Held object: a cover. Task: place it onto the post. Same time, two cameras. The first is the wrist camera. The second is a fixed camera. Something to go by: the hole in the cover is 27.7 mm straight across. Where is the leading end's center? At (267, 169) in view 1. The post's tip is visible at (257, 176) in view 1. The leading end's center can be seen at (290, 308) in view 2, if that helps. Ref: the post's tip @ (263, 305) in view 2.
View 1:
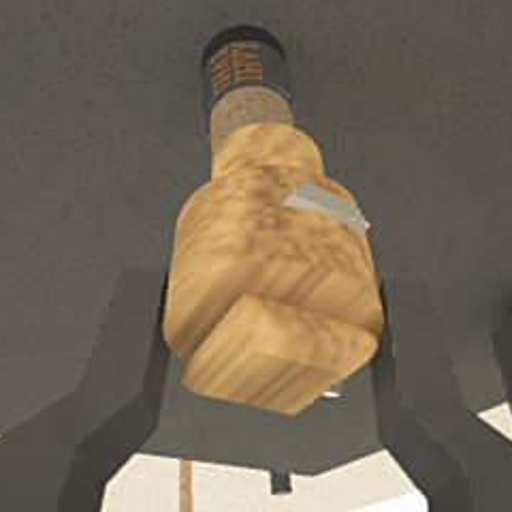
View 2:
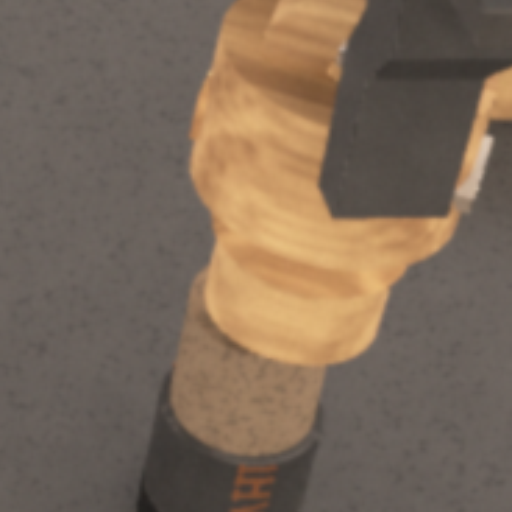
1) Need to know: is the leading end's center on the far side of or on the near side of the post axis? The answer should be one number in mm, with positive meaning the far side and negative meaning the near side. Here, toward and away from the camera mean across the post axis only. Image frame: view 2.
-0.8
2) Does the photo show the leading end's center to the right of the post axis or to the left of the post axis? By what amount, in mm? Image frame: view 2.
right, 4.5 mm
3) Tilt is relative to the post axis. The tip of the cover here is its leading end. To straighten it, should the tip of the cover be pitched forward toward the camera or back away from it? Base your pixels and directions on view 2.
The tip should be pitched back away from the camera.
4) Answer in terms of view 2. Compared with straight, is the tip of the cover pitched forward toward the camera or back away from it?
The tip is pitched forward toward the camera.
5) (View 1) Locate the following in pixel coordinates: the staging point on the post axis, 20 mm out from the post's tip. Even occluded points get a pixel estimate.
(264, 230)
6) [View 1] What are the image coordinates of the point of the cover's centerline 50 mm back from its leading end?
(272, 321)
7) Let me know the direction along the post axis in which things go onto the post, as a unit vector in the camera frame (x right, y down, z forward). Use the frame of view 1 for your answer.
[-0.09, -0.80, 0.59]
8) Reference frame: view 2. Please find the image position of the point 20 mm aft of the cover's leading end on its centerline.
(315, 216)
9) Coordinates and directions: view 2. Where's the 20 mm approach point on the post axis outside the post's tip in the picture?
(283, 220)
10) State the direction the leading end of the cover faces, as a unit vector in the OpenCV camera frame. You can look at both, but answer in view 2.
[-0.09, 0.79, 0.61]
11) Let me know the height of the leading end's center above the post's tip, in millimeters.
1.6 mm
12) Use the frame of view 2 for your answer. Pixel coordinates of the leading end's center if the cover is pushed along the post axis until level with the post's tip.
(288, 314)
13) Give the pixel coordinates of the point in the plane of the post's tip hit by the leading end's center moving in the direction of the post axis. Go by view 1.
(266, 165)
